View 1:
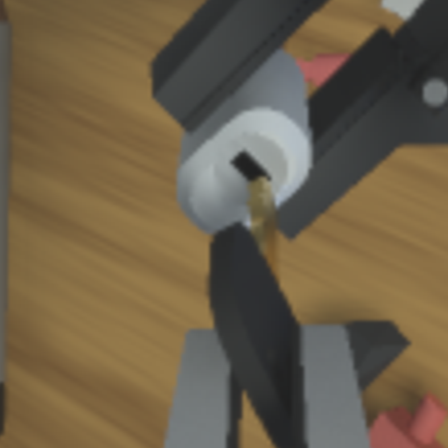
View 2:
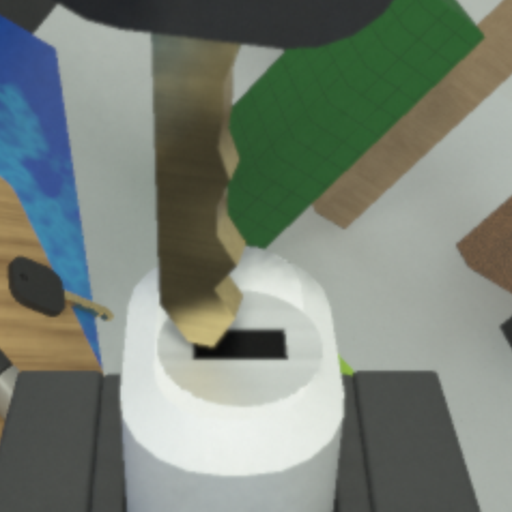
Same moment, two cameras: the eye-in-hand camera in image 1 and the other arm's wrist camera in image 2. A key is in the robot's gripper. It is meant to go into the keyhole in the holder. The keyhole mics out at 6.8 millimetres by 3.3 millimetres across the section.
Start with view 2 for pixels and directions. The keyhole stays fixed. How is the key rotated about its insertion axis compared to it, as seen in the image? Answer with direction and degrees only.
clockwise 15 degrees
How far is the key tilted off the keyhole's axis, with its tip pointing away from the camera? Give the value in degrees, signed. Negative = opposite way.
0
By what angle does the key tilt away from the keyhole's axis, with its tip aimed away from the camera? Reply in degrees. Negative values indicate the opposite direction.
0
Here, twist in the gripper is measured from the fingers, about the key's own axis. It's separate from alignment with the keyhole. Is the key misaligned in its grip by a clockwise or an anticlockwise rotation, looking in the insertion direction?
Anticlockwise
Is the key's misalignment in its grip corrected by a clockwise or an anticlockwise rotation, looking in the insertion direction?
Clockwise
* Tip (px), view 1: (261, 184)
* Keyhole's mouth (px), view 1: (251, 169)
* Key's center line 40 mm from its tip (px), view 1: (261, 351)
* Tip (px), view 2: (205, 332)
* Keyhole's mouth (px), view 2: (239, 344)
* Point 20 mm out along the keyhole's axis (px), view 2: (245, 108)
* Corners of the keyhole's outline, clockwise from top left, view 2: (192, 329), (285, 329), (288, 360), (192, 360)
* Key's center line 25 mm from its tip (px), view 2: (206, 17)
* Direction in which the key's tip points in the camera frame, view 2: [0.00, 0.85, 0.53]
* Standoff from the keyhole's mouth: 1.2 mm
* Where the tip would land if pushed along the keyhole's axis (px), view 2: (205, 344)
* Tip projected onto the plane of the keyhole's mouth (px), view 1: (261, 180)
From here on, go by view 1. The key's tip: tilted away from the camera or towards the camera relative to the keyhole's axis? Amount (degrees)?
0°
